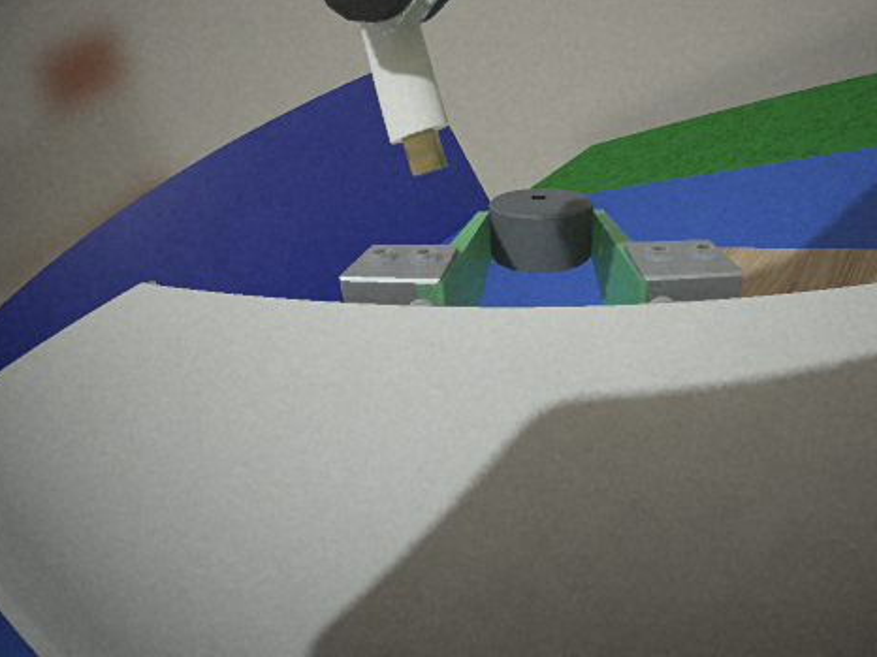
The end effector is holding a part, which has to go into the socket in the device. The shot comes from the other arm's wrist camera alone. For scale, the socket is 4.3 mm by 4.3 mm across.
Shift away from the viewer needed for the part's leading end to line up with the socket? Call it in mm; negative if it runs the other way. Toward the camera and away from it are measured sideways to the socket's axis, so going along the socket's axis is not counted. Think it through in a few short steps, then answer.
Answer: Tip at (430, 171), socket at (539, 197)
Gap along the axis ≈ 23.9 mm
Pushed straight in, it lands at (448, 343)
Its miss has a component of 125.9 px toward the viewer
Scale that way ≈ 1.72 px/mm
Offset = 125.9 / 1.72 = 73.2 mm
Answer: 73.2
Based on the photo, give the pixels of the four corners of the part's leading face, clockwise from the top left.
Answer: (411, 176), (441, 166), (449, 166), (420, 175)
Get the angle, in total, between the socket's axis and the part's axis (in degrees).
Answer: 19 deg
